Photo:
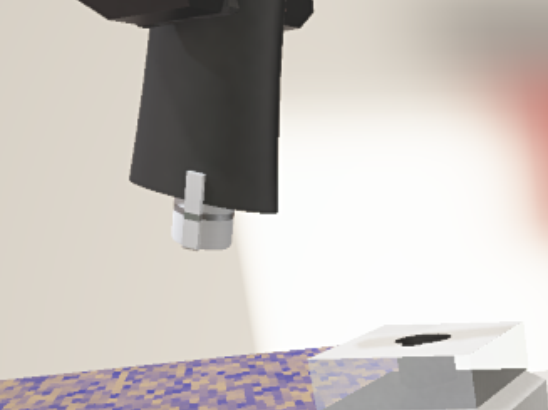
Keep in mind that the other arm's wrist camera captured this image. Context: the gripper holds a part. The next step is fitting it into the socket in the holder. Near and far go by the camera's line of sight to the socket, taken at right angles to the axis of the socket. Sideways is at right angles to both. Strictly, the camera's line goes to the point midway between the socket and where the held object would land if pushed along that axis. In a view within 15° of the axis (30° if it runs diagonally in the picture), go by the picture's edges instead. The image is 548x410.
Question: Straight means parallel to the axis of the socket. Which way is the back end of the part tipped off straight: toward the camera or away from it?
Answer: The back end is tipped toward the camera.
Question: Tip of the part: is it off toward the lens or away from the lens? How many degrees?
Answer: Away from the lens, 13°
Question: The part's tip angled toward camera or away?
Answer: away
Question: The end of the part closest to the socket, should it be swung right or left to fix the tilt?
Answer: It should be swung right.
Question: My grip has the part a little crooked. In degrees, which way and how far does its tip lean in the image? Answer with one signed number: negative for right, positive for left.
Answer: 14°
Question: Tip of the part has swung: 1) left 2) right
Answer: 1
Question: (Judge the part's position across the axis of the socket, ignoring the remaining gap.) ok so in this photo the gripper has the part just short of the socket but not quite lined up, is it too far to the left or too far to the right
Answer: too far to the left
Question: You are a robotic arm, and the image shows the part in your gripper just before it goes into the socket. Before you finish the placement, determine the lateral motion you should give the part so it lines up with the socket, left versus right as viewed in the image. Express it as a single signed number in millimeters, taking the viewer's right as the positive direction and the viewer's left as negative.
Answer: +20.0 mm
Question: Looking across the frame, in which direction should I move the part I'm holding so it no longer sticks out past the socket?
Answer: To the right.
